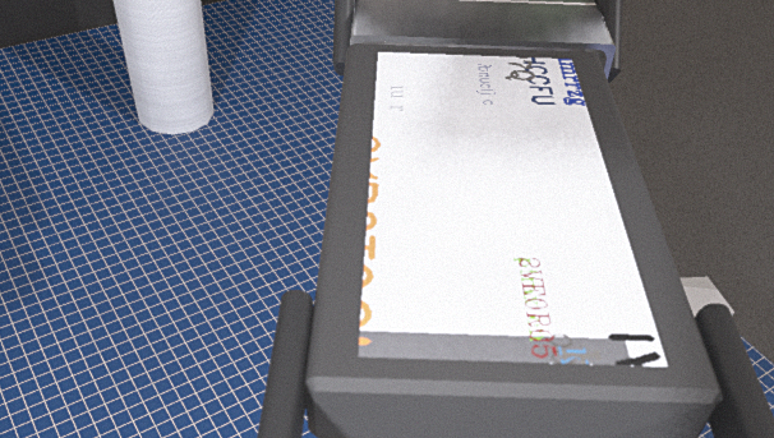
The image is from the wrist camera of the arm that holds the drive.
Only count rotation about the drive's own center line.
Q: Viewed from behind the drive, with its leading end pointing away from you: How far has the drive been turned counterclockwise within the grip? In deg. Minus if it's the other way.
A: 0
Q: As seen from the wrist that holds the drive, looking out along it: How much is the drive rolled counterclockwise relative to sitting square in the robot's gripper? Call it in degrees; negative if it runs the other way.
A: 0
